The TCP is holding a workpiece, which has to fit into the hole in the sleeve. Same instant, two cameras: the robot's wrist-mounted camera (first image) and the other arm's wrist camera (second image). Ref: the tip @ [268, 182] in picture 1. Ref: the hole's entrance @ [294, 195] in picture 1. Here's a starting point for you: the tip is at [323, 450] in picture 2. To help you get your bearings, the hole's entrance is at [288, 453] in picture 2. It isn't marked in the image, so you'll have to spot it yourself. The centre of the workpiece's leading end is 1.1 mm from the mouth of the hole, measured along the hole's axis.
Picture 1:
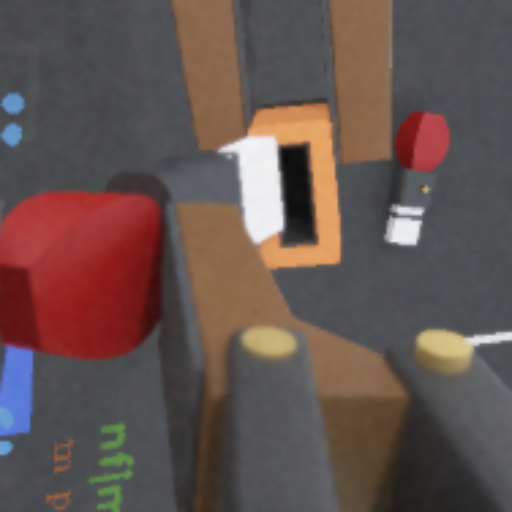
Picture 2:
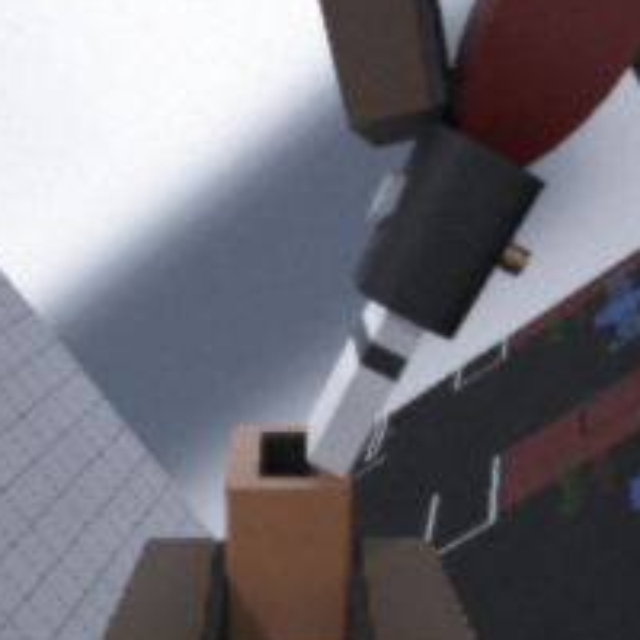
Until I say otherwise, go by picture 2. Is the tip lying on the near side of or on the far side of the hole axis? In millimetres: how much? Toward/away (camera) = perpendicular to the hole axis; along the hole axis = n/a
2.6 mm to the near side
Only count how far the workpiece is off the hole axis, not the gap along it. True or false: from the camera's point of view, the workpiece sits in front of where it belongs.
True
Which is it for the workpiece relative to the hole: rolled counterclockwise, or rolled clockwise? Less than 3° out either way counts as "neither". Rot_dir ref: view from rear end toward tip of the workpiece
neither
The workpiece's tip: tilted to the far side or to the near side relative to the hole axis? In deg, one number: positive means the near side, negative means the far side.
1
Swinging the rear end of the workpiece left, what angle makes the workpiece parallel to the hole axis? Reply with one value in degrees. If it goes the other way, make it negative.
27
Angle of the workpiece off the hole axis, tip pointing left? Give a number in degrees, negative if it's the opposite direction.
27
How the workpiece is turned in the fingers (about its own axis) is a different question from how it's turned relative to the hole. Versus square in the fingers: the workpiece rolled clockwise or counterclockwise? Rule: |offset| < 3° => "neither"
Counterclockwise
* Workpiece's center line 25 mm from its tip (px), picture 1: [172, 228]
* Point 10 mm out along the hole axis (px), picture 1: [292, 212]
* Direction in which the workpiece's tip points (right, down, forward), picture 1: [0.61, -0.29, 0.74]
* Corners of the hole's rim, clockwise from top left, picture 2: [265, 434], [310, 434], [312, 475], [263, 475]
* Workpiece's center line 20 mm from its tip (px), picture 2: [422, 266]
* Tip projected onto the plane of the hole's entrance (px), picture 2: [323, 461]
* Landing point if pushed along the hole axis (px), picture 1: [268, 180]
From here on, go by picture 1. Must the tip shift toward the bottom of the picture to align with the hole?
Yes
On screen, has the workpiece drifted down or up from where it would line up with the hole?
Up
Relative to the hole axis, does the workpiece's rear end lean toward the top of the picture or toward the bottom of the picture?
Down
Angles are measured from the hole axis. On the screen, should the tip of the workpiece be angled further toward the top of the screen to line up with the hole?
No
